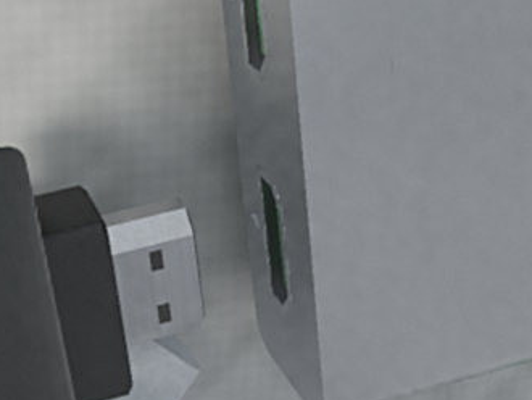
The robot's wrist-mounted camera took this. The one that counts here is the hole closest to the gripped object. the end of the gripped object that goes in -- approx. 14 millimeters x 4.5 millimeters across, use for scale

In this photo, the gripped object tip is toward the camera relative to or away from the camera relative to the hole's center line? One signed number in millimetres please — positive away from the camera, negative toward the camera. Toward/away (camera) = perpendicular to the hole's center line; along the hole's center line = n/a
0.0

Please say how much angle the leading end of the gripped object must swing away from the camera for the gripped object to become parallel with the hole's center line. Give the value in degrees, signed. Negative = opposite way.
0
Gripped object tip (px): (193, 266)
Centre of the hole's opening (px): (275, 245)
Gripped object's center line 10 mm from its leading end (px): (100, 290)
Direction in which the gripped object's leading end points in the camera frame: [0.96, -0.22, 0.15]
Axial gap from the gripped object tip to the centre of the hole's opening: 8.9 mm
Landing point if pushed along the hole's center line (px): (275, 245)
